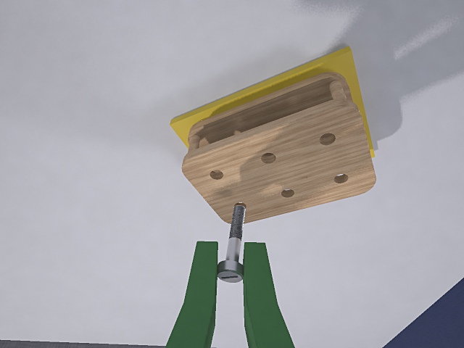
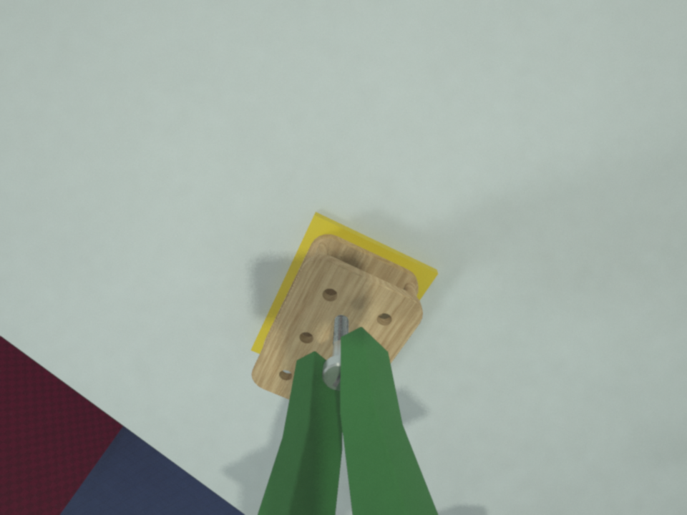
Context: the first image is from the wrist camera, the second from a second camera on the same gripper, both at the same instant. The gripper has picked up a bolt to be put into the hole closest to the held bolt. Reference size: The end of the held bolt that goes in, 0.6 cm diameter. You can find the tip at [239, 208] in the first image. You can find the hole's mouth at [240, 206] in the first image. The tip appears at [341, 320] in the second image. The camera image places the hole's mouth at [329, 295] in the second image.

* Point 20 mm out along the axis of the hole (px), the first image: [239, 238]
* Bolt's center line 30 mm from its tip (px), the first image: [231, 264]
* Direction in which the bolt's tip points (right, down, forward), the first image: [0.13, -0.72, 0.68]
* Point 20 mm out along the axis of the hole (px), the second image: [323, 322]
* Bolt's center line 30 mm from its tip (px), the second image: [339, 367]
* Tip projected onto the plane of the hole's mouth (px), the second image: [343, 309]
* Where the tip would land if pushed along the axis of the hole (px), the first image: [240, 195]
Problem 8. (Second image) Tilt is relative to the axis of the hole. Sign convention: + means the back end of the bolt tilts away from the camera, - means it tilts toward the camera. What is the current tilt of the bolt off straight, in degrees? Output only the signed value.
-5
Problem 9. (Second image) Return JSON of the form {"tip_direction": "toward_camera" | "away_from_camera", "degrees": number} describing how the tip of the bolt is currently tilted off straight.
{"tip_direction": "away_from_camera", "degrees": 5}
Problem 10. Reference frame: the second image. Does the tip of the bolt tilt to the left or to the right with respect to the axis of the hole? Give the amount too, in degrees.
Left, 3°
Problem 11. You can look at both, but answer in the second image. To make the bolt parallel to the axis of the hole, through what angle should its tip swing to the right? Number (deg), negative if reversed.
3
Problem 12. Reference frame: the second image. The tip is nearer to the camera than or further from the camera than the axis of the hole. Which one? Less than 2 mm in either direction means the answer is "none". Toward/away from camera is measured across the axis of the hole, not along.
Further
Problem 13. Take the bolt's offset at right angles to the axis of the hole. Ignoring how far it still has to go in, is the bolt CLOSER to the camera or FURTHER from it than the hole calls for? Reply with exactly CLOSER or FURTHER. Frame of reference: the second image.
FURTHER
